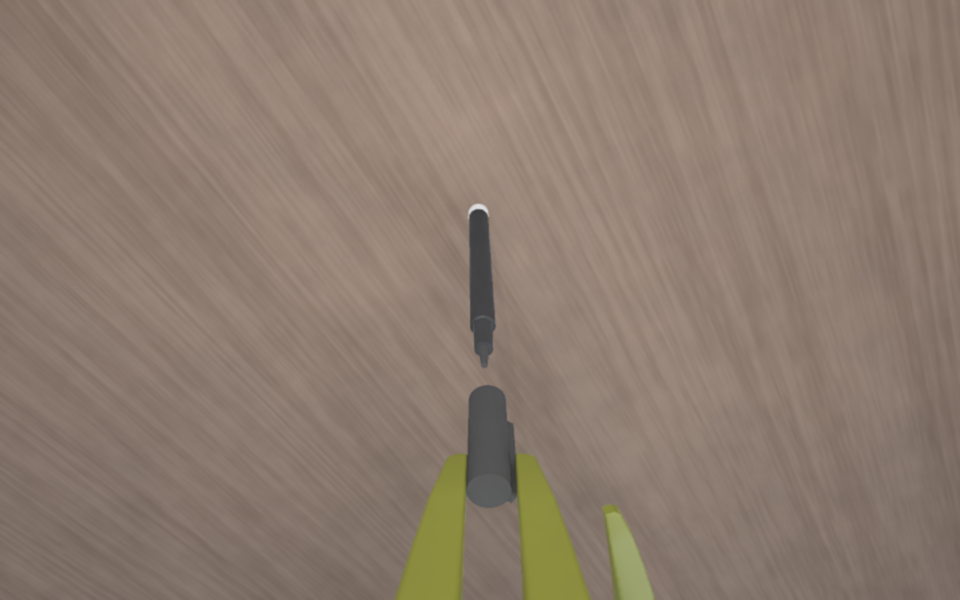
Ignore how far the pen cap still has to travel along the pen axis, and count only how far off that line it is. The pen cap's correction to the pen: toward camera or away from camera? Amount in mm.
Away from camera, 5 mm.
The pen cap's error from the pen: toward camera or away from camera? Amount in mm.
Toward camera, 5 mm.
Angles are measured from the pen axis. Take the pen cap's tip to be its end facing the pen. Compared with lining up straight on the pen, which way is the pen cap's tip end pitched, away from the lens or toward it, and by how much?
Away from the lens, 6.0°
